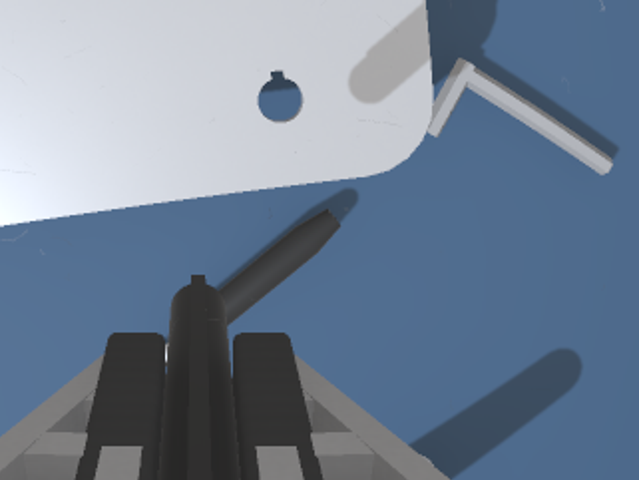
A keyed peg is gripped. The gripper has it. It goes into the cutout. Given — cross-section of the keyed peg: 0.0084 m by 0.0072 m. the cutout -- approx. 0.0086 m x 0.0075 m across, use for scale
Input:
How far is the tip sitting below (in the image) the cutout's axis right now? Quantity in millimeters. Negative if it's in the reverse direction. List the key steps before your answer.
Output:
Tip at (198,307), cutout at (280,100)
Gap along the axis ≈ 31.3 mm
Pushed straight in, it lands at (197,233)
Its miss has a component of 133.4 px toward the bottom of the picture
Scale that way ≈ 5.88 px/mm
Offset = 133.4 / 5.88 = 22.7 mm
Answer: +22.7

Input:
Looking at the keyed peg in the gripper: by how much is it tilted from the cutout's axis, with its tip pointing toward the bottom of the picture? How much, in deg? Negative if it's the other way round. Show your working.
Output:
Tip at (198,307)
30 mm back along its center line: (198,433)
If it were straight, that would be at (198,433)
The difference has a component of 0.0 px toward the bottom of the picture
At about 8.68 px/mm, that's 0.0 / 8.68 = 0.0 mm
Its tail end leans asin(0.0 / 30) = 0° that way
Answer: 0

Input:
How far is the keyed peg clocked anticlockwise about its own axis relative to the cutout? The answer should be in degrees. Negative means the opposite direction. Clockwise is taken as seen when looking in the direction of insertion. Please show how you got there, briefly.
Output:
Across its tip, its midline runs from (170,307) to (225,307)
Matched to the cutout, that would run from (171,310) to (225,304)
So it's rolled about 8° clockwise
Answer: -8

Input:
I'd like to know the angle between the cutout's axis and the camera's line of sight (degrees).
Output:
10

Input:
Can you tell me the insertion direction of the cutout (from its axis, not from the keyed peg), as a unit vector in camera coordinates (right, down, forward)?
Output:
[0.00, -0.38, 0.93]

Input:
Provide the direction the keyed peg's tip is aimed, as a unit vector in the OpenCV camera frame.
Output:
[0.00, -0.38, 0.93]
